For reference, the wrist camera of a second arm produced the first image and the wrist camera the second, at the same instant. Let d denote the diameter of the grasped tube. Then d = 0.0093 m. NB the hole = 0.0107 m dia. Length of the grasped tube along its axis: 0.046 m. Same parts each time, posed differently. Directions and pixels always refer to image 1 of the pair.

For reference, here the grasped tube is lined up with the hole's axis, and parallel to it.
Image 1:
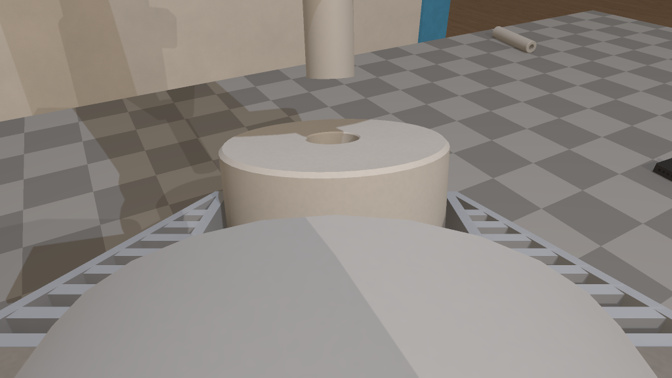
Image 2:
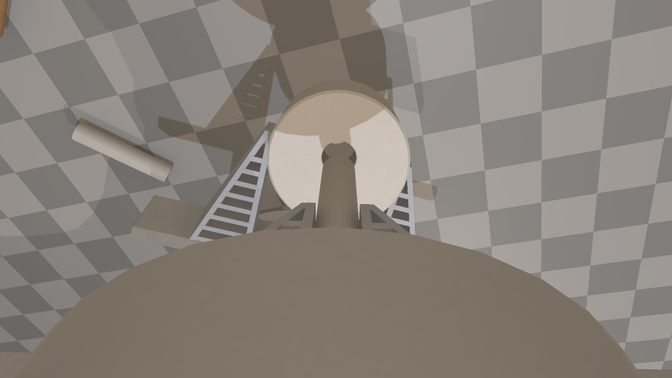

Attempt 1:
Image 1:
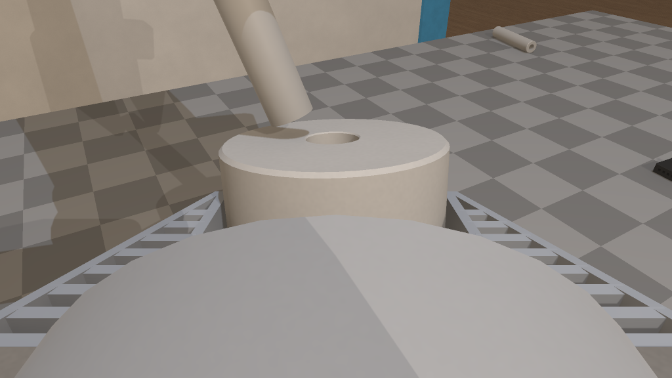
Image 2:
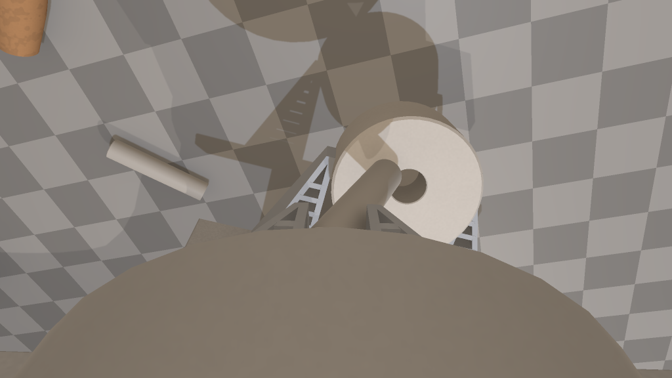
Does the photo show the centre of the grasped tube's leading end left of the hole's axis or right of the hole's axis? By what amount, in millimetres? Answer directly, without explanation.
8 mm left
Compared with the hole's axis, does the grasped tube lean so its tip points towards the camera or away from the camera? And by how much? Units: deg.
3 degrees away
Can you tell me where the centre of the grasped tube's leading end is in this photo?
(291, 116)
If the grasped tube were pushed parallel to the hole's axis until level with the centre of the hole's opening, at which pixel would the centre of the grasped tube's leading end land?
(293, 135)

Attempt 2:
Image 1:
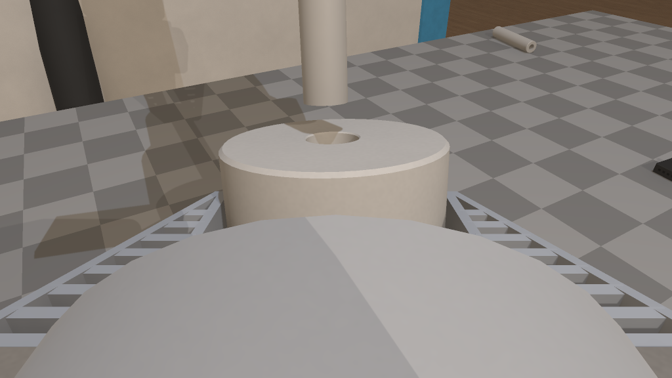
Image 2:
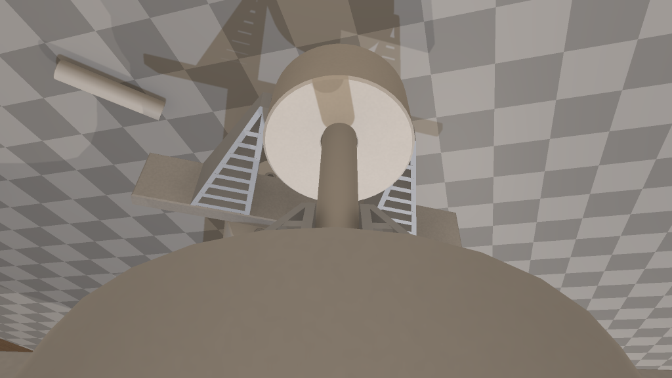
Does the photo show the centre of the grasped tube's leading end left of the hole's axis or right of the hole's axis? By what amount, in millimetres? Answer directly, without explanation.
1 mm left
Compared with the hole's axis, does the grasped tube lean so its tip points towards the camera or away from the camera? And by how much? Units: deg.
0 degrees
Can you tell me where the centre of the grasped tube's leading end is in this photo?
(325, 102)
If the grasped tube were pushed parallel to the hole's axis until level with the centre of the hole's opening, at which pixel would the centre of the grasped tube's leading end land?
(326, 131)

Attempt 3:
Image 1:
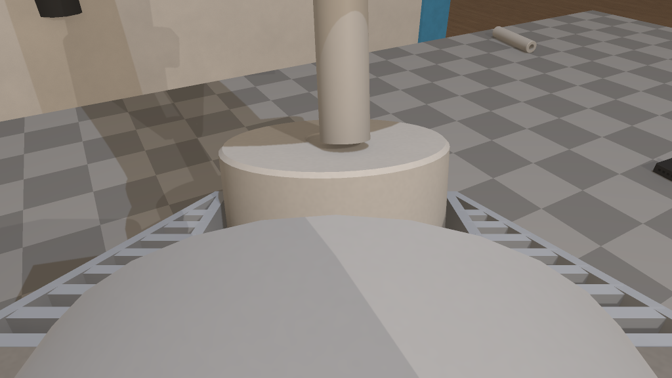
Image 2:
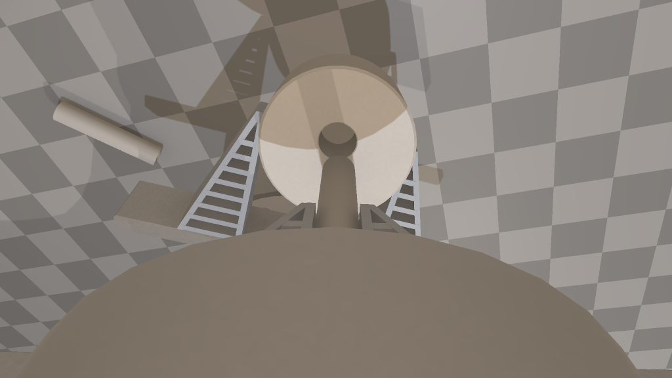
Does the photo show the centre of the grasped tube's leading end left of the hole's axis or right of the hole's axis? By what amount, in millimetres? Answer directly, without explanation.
2 mm right
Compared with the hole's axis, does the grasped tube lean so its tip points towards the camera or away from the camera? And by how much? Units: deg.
3 degrees towards
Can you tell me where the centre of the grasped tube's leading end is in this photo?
(345, 139)
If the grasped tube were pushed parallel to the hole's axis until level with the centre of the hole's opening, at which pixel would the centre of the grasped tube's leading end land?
(345, 146)

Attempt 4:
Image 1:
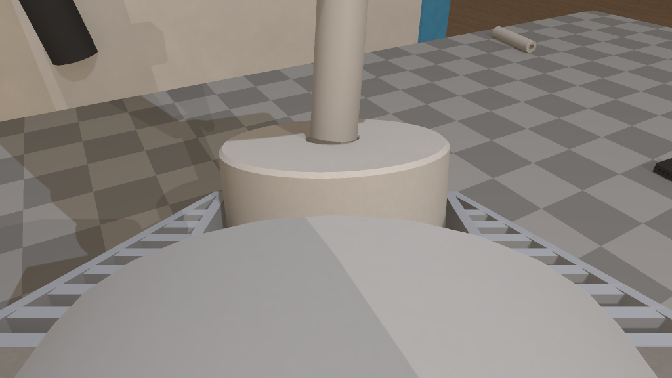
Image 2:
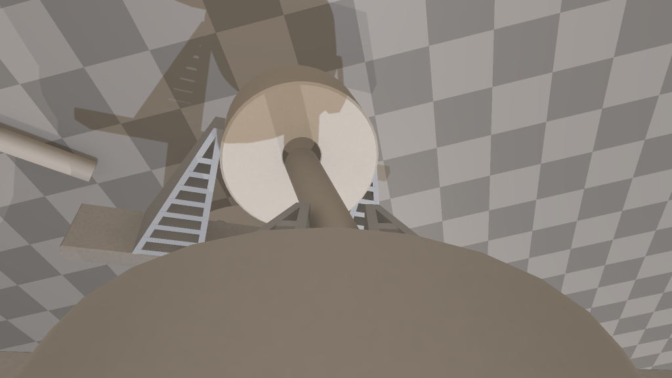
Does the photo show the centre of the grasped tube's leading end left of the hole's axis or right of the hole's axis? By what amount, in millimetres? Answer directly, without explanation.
0 mm
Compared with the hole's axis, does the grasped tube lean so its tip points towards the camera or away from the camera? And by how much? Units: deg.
1 degree towards
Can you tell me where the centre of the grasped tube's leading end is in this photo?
(333, 136)
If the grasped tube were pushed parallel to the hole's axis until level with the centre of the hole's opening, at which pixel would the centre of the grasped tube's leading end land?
(333, 139)

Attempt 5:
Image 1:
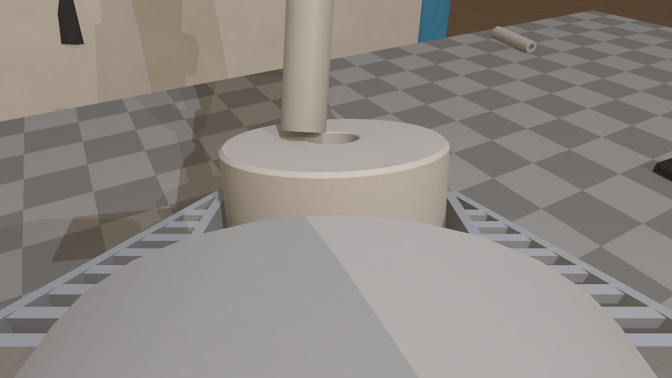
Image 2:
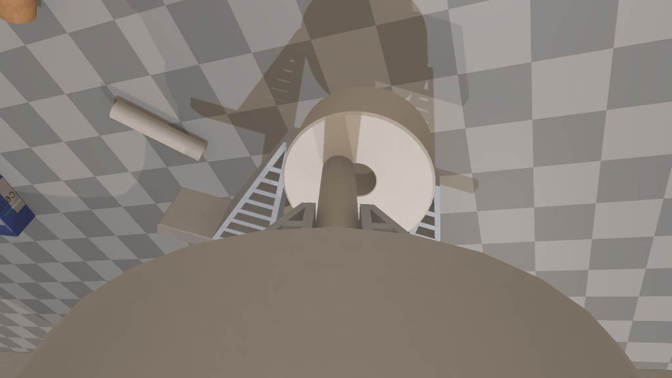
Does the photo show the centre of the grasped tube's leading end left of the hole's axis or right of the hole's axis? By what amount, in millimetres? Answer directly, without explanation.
6 mm left
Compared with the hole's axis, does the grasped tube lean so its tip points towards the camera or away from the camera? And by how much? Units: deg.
10 degrees towards
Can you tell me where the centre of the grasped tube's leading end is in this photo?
(303, 131)
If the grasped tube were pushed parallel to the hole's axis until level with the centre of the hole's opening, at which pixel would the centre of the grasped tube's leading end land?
(303, 136)
